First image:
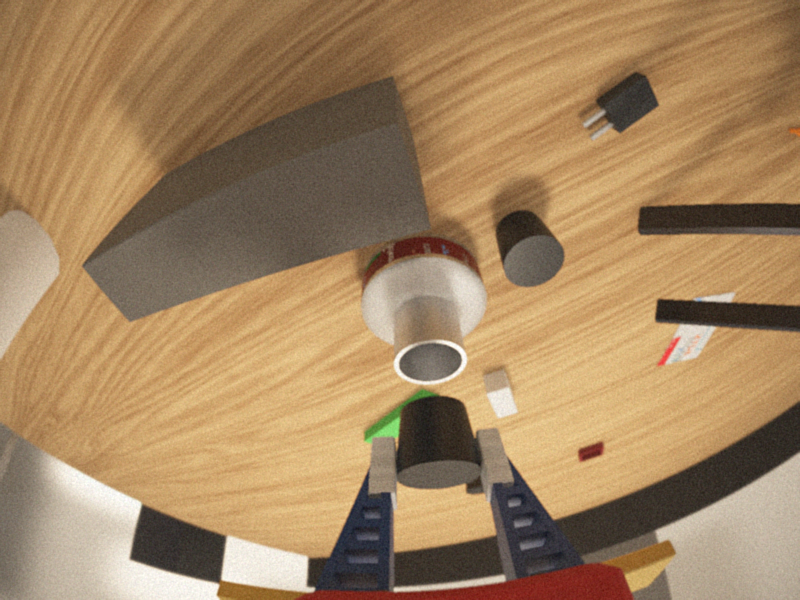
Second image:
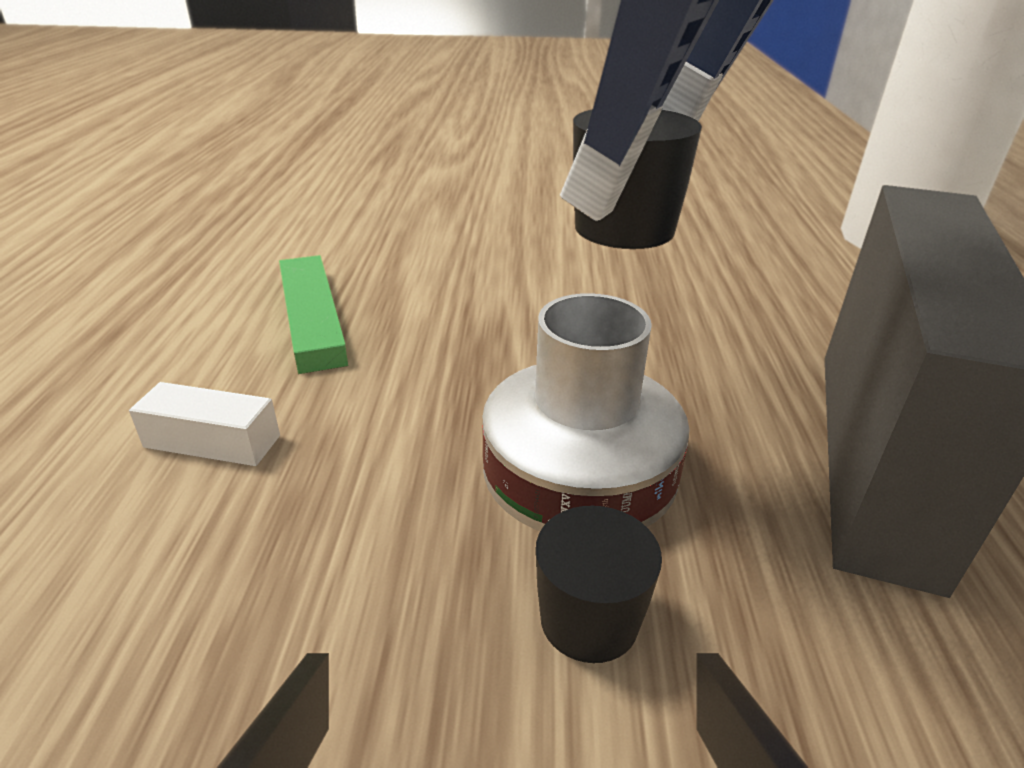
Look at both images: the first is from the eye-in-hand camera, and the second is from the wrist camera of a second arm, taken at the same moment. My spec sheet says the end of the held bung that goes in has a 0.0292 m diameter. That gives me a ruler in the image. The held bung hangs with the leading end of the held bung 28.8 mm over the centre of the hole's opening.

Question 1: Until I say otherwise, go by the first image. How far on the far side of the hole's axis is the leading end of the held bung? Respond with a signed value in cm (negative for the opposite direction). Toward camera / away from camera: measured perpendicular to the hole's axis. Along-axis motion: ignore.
-0.55

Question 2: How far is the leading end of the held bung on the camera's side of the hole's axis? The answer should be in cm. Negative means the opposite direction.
0.55

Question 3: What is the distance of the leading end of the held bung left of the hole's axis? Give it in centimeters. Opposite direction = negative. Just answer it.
0.10

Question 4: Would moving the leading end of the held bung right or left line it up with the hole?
right
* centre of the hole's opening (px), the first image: (430, 363)
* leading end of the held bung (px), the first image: (433, 413)
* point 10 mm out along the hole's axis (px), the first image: (432, 381)
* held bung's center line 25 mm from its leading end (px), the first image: (438, 471)
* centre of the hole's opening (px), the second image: (594, 319)
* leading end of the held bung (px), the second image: (624, 228)
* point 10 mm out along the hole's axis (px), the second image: (597, 289)
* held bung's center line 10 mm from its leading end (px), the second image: (628, 191)
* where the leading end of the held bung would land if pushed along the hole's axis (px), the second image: (613, 323)
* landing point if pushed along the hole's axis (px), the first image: (427, 356)

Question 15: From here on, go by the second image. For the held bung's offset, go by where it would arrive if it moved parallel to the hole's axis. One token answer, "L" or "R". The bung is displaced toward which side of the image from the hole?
R
